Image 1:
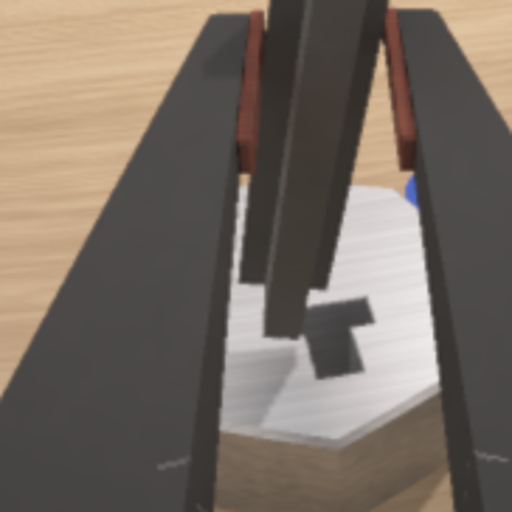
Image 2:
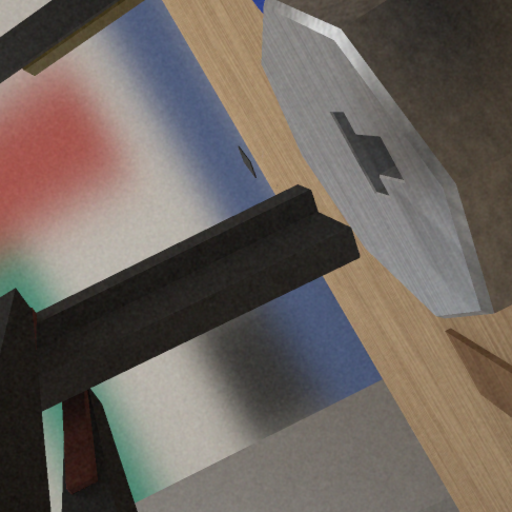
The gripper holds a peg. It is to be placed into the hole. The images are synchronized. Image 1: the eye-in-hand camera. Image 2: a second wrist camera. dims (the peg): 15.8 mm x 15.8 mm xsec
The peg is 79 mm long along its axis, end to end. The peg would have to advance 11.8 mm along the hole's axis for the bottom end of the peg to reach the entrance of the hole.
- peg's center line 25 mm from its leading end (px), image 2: (210, 289)
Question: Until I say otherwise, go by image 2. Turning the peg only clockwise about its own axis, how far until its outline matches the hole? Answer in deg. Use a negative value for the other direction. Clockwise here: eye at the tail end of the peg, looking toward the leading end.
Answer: -11
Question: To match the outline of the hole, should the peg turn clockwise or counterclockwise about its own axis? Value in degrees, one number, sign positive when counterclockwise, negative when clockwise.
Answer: 11
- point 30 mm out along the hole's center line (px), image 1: (327, 220)
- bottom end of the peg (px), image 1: (282, 302)
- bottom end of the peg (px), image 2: (332, 229)
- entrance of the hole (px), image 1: (330, 338)
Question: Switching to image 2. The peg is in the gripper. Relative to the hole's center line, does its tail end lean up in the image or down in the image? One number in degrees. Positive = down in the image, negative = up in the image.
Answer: -4
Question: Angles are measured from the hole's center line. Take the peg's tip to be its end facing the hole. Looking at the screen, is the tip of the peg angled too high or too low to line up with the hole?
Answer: Too low
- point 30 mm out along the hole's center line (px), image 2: (221, 243)
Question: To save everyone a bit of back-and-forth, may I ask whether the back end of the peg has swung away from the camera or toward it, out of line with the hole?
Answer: Toward
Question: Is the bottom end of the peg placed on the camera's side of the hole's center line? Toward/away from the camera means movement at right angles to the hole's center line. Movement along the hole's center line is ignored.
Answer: no
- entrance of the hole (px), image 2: (371, 156)
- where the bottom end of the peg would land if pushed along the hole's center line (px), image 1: (284, 345)
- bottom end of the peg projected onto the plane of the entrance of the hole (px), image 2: (392, 195)
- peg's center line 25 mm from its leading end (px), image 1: (297, 212)
